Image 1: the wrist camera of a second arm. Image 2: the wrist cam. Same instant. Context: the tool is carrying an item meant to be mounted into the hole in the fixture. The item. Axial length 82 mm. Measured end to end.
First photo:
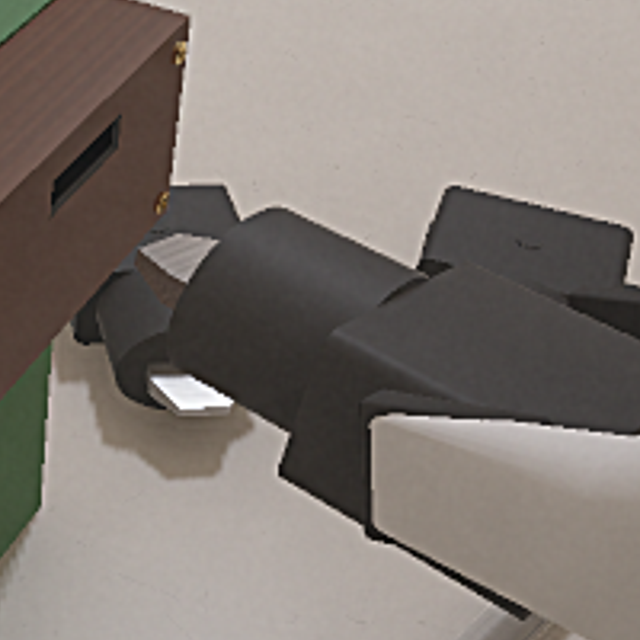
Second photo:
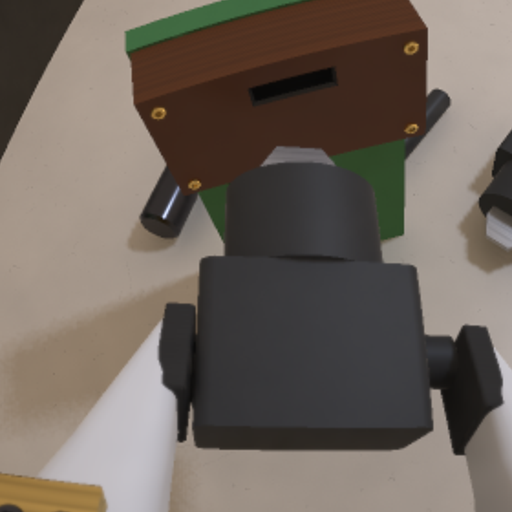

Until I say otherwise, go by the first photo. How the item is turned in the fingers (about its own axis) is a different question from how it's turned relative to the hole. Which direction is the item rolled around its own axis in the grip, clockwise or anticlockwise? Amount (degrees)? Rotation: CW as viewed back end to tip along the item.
0°

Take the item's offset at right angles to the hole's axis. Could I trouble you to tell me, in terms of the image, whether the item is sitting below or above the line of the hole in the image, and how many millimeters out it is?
Below, 9.9 mm

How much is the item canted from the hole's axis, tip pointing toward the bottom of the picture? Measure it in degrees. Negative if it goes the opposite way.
-7

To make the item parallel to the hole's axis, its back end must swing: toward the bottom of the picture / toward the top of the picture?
up

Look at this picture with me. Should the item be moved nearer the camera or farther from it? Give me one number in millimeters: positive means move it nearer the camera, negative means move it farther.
+3.0 mm

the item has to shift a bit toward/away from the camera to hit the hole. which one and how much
toward, 3.0 mm

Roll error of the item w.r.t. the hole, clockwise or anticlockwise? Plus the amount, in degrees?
clockwise, 16°

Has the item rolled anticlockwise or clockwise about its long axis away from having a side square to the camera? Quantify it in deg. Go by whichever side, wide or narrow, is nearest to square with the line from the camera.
anticlockwise, 26°

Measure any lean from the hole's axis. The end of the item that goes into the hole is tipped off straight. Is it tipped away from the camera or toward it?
away

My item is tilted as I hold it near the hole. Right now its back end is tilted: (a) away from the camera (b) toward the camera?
b
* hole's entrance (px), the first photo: (86, 164)
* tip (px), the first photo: (156, 248)
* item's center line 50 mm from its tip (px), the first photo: (417, 385)
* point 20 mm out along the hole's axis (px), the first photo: (189, 200)
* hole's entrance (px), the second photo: (293, 86)
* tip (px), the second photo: (298, 150)
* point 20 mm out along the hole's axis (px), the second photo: (309, 134)
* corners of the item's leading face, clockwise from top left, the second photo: (276, 146), (321, 149), (319, 155), (275, 153)
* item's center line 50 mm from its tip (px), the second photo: (305, 311)
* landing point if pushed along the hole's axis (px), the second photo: (286, 111)
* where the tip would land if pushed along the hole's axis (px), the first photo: (73, 218)

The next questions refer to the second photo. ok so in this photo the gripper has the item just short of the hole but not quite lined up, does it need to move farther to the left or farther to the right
farther to the right

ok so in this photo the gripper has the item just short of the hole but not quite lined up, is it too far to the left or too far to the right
too far to the left

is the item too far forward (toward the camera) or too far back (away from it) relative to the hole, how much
too far back, 9.4 mm

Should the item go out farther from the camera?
No
